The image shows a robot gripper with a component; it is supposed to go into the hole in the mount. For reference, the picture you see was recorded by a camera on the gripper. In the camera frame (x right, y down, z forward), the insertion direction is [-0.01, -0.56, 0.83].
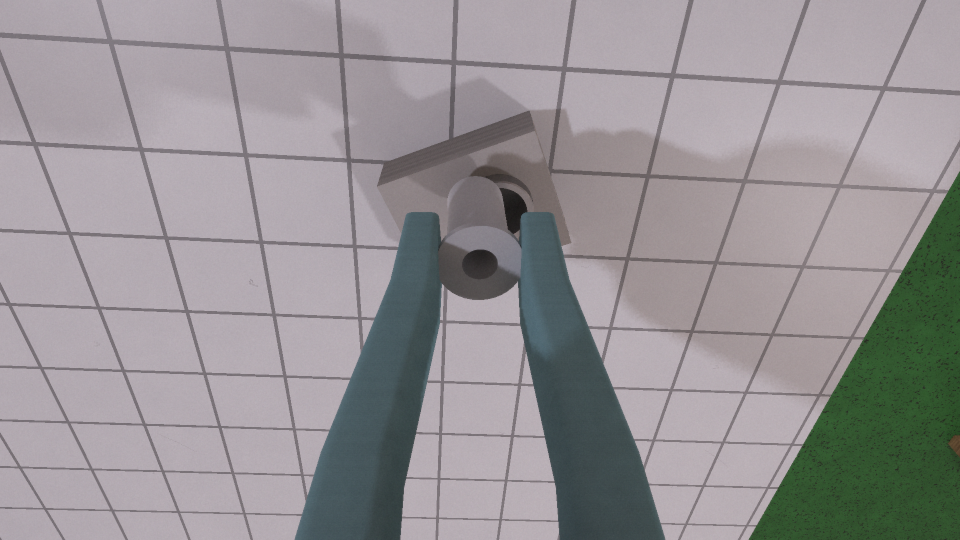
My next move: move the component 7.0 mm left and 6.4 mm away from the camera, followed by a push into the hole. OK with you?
Not yet. That move goes the wrong way. Shift the component 7.0 mm right and 6.4 mm away from the camera. Then slide it straight in.
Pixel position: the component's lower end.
(475, 201)
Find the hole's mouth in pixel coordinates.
(499, 213)
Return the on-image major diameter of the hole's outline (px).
57 px
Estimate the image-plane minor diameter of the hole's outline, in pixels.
49 px
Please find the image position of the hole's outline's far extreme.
(500, 237)
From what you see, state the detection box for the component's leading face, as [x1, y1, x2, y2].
[447, 176, 502, 225]
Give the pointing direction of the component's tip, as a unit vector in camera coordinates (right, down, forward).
[-0.04, -0.56, 0.83]
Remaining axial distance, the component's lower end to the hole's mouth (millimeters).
3.5 mm
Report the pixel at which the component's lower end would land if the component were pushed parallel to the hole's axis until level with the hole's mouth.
(475, 196)
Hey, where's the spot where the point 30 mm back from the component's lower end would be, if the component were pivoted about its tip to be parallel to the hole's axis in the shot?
(475, 256)
